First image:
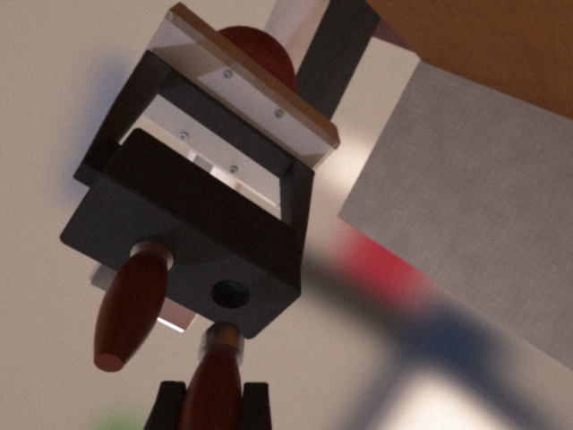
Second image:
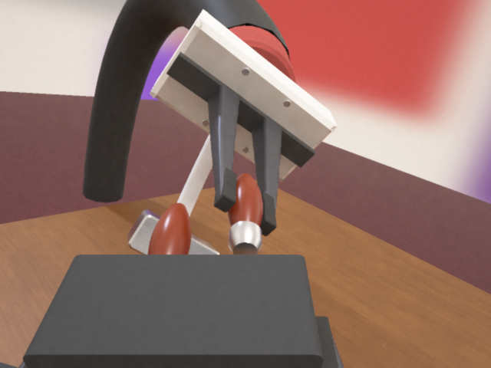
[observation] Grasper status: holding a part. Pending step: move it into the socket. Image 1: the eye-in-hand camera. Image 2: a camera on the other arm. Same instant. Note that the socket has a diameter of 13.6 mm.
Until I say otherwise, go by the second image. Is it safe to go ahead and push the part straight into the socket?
Yes. It's lined up and straight, so push it straight in.

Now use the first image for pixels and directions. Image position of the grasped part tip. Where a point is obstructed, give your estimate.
[224, 331]

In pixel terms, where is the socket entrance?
[230, 294]

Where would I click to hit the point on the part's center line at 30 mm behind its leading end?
[209, 423]

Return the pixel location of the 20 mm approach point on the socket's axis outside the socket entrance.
[223, 341]

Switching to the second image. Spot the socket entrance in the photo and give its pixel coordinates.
[245, 285]

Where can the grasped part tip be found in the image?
[245, 251]

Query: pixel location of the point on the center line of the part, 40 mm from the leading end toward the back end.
[245, 190]

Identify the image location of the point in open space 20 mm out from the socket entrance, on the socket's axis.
[245, 244]

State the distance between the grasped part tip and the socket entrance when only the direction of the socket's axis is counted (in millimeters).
16.2 mm

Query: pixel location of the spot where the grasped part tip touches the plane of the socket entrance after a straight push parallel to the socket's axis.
[245, 285]

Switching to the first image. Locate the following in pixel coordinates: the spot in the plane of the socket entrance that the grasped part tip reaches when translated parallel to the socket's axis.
[230, 294]

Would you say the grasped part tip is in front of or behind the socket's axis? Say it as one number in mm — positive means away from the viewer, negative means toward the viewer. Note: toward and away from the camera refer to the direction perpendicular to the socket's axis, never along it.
0.0
